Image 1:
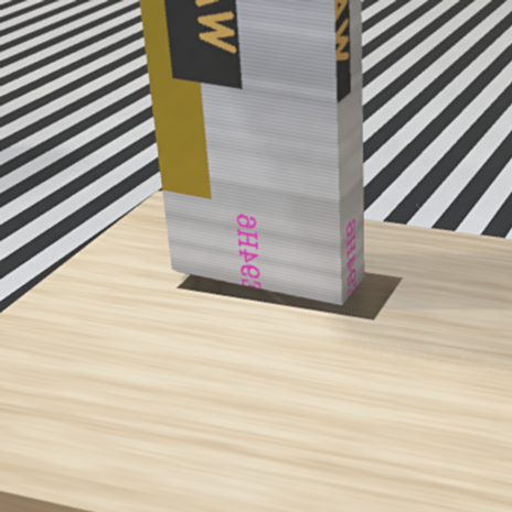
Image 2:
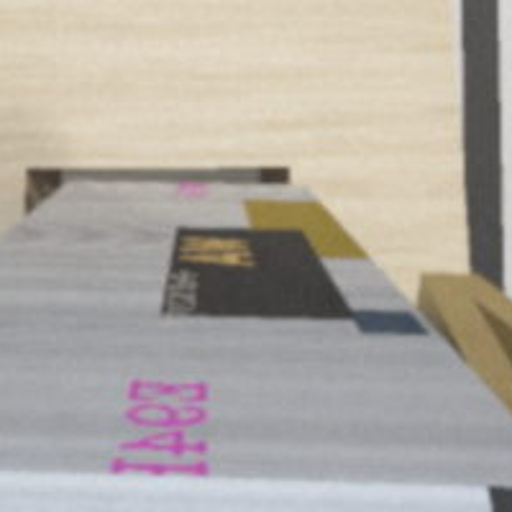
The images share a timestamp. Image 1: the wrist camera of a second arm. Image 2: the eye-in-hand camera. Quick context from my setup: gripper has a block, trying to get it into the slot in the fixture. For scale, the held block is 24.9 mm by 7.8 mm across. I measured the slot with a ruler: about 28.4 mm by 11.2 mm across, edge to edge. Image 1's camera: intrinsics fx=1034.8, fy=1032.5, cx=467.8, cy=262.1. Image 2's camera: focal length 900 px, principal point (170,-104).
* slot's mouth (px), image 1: (290,282)
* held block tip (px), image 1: (268,276)
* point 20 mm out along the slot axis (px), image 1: (277,146)
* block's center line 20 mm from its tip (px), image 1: (259,141)
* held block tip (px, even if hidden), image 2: (187,220)
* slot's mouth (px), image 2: (158,222)
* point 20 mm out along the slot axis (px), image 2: (155,261)
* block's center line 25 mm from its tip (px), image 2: (180,272)
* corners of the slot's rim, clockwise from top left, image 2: (25,168), (290,166), (293,278), (22,279)
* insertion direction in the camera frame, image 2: [0.00, 0.19, 0.98]
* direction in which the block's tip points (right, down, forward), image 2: [0.04, 0.19, 0.98]
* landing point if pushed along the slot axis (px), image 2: (187,219)
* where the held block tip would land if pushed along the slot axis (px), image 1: (269,280)
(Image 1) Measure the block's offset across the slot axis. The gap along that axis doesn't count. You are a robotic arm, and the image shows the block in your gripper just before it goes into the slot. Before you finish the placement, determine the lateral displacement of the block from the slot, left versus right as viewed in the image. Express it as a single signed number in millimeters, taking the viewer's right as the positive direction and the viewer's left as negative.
-2.8 mm
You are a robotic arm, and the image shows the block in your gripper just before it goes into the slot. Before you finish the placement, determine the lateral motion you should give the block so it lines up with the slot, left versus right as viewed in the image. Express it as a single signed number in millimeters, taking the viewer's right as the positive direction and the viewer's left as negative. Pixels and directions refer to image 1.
+2.8 mm
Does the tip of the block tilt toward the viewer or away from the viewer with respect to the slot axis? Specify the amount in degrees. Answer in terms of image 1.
1 degree away
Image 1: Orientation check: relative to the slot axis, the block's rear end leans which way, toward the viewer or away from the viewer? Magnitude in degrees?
1 degree toward
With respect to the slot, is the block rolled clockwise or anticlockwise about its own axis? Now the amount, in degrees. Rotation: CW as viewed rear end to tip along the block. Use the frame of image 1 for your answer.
1 degree clockwise
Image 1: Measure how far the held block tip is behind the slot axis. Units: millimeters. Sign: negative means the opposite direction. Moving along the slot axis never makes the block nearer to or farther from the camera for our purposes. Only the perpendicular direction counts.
1.2
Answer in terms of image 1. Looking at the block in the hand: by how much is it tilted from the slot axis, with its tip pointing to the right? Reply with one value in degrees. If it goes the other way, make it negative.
-2
